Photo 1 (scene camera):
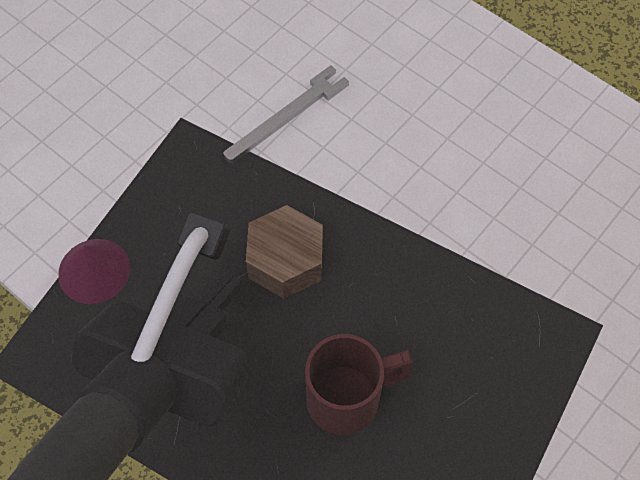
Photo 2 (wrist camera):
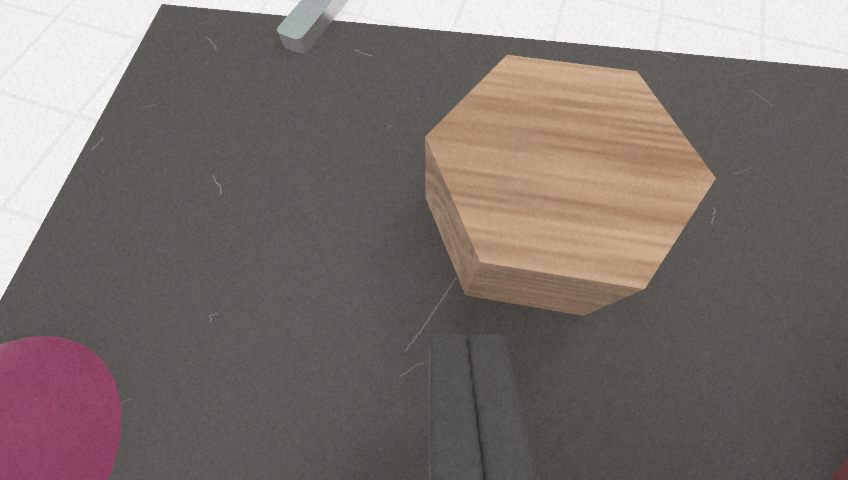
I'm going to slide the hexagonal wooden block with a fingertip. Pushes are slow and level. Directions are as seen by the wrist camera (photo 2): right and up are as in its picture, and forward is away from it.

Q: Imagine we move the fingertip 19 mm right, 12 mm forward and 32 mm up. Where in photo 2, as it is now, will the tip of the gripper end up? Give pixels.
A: [526, 227]

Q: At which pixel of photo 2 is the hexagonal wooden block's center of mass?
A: [546, 189]

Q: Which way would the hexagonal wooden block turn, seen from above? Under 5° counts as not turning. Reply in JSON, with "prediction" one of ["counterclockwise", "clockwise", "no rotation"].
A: {"prediction": "no rotation"}

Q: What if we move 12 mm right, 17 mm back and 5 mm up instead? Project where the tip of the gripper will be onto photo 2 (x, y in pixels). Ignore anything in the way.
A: [529, 351]
